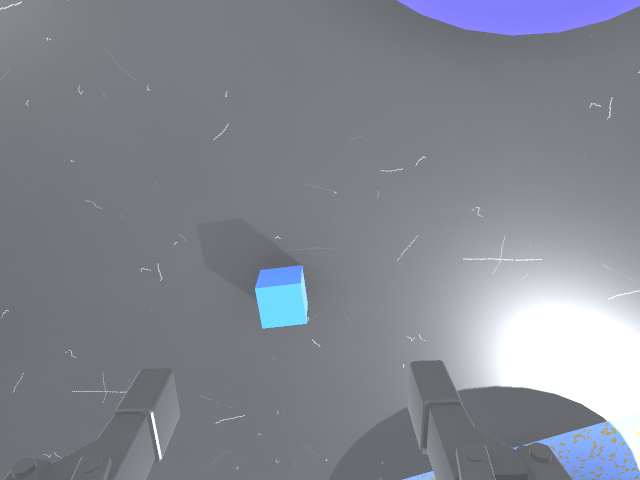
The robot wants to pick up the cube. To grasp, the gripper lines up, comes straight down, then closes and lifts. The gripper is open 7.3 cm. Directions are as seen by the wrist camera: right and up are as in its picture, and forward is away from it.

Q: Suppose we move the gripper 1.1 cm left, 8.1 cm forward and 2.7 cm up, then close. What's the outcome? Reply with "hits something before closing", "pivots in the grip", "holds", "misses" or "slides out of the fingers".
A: holds
